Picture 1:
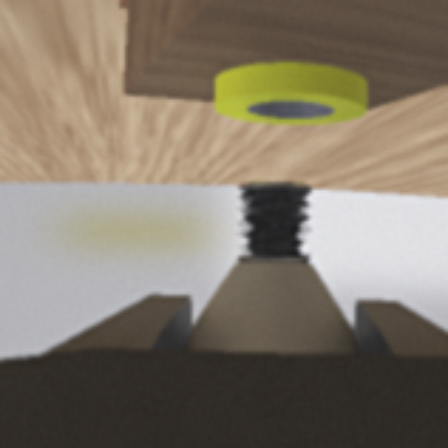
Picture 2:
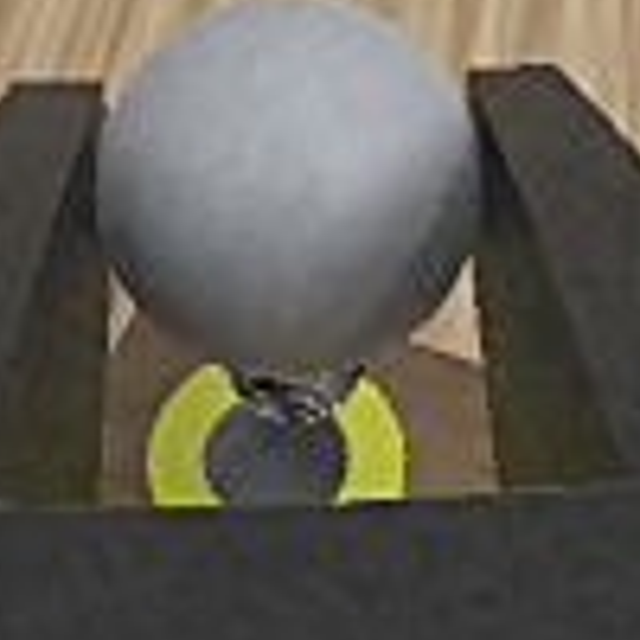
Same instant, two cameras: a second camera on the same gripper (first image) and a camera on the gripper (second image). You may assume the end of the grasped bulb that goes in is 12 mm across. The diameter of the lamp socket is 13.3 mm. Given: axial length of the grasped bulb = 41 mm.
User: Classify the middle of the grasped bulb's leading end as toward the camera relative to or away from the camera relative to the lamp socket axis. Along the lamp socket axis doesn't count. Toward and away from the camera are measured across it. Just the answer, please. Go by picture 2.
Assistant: Away
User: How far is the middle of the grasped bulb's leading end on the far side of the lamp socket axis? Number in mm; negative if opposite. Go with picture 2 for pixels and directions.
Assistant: 3.9
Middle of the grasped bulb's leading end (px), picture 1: (275, 185)
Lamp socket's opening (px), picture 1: (290, 110)
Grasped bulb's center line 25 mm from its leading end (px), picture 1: (272, 345)
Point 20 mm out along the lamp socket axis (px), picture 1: (288, 241)
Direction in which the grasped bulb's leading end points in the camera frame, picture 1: [0.02, -1.00, -0.10]
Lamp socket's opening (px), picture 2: (276, 457)
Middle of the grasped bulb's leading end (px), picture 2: (296, 364)
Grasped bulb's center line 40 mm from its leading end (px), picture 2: (284, 82)
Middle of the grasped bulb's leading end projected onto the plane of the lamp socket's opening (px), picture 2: (297, 418)
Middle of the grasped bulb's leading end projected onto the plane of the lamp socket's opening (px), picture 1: (277, 115)
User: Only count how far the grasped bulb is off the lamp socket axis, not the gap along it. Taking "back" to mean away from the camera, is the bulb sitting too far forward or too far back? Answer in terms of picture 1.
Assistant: too far back
